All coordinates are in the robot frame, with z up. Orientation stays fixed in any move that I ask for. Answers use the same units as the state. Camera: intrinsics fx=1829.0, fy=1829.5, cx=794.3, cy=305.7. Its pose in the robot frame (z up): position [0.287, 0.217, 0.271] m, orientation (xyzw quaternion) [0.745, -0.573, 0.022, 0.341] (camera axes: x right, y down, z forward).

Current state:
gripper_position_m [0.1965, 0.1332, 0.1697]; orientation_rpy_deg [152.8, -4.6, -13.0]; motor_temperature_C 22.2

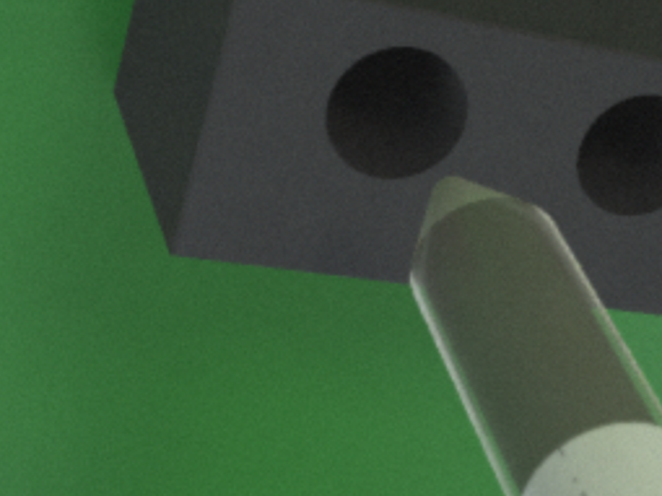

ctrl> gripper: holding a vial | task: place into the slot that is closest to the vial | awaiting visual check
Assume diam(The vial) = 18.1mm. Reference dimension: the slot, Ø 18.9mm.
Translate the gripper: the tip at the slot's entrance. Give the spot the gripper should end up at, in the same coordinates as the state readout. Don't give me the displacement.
[0.1970, 0.1340, 0.1474]

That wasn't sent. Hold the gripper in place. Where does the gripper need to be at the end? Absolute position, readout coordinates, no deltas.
[0.1965, 0.1332, 0.1697]

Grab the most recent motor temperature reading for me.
22.2 C
